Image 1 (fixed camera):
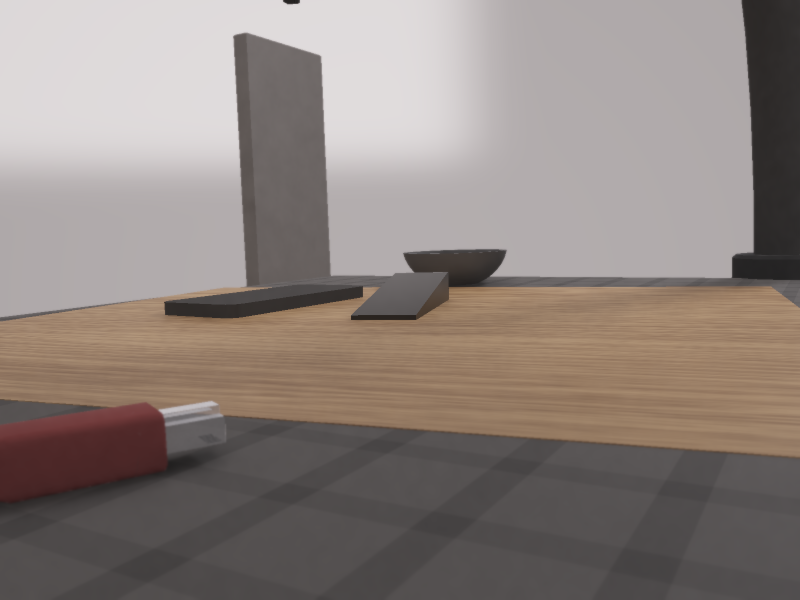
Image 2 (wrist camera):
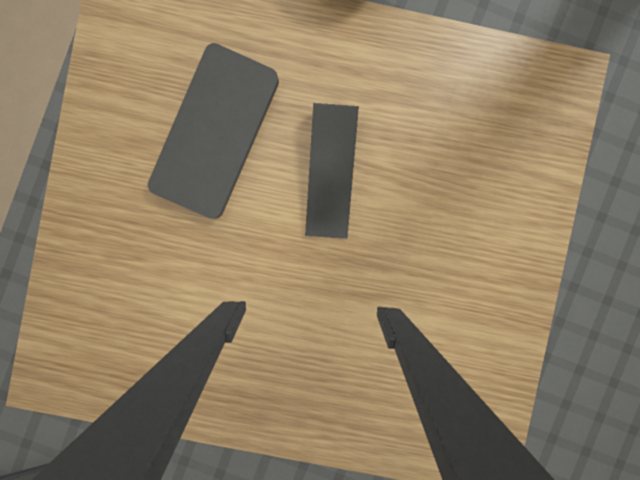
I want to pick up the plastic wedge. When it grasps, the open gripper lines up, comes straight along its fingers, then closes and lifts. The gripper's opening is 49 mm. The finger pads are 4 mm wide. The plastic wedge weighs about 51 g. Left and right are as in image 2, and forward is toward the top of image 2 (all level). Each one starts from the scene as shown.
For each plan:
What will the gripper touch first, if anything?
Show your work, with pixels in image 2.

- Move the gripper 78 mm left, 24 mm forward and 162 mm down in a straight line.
Path of the gripper's tip: (311, 308) to (226, 237)
Height above the table: 180 mm to 18 mm
Nothing is in the way.
Answer: Nothing

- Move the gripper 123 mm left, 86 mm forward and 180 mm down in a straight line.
Path of the gripper's tip: (311, 308) to (183, 171)
Height above the table: 180 mm to -1 mm
After 223 mm, a finger hits the phone at (159, 175).
Answer: The phone

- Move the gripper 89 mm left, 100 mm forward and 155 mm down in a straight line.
Path of the gripper's tip: (311, 308) to (210, 150)
Height above the table: 180 mm to 24 mm
Nothing is in the way.
Answer: Nothing

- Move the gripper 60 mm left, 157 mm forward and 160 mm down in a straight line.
Path of the gripper's tip: (311, 308) to (245, 86)
Height above the table: 180 mm to 20 mm
Nothing is in the way.
Answer: Nothing
